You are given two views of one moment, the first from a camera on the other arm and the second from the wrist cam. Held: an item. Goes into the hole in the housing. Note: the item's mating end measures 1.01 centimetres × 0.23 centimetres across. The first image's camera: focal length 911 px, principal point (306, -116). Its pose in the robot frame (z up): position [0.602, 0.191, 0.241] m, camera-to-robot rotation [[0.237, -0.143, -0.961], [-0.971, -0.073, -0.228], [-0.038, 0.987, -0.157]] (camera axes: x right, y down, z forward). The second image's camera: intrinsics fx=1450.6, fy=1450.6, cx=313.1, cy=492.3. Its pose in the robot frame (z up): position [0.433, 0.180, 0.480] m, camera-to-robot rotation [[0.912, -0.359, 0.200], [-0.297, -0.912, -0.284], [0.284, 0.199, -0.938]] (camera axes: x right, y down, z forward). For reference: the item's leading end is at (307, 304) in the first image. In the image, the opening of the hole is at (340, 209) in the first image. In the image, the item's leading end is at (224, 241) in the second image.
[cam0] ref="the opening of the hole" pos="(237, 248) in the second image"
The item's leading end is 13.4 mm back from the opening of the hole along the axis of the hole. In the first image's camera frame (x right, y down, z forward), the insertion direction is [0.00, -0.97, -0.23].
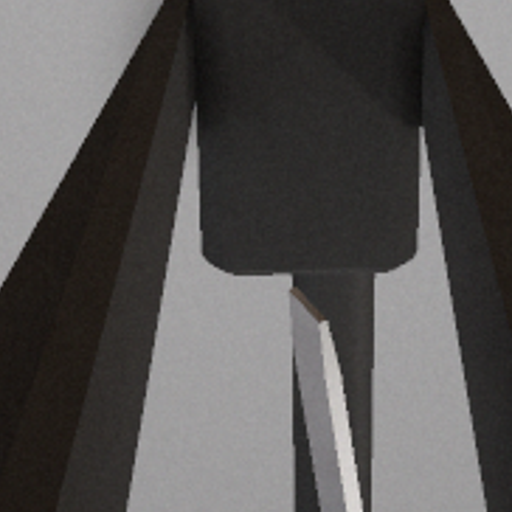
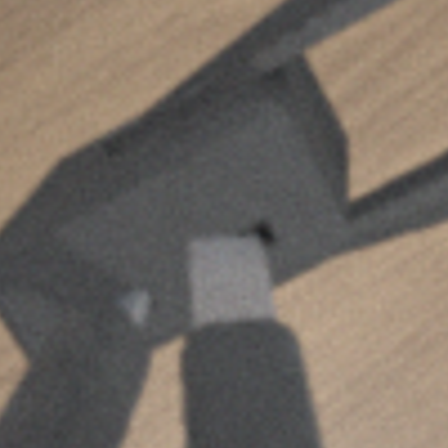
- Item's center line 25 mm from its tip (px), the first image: (333, 464)
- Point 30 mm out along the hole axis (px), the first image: (339, 397)
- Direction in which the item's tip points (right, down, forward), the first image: [-0.15, -0.98, -0.16]
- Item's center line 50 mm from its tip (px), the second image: (246, 404)
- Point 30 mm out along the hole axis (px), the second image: (220, 312)
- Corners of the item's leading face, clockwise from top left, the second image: (191, 240), (257, 235), (257, 243), (191, 247)
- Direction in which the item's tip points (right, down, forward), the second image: [-0.10, -0.51, 0.85]
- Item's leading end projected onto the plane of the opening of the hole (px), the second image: (232, 217)
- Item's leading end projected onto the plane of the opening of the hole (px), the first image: (306, 216)
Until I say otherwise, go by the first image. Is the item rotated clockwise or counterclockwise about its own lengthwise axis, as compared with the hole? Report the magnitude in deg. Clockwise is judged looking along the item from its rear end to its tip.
Clockwise, 26 degrees
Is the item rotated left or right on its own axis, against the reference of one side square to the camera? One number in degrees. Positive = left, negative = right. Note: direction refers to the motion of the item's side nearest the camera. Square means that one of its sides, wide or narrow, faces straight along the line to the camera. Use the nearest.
-21
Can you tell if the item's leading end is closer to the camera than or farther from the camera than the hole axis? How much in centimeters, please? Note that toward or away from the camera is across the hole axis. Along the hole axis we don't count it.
Closer, 0.19 cm
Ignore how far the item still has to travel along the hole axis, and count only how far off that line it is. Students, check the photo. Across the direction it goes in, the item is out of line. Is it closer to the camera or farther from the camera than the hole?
Closer
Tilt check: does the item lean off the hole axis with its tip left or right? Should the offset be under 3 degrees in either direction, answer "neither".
Left
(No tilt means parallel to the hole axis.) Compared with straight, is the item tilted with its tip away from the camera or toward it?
It's tilted with its tip away from the camera.
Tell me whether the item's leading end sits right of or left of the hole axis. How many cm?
Left, 0.46 cm
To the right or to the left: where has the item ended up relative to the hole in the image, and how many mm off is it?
To the left, 4.6 mm
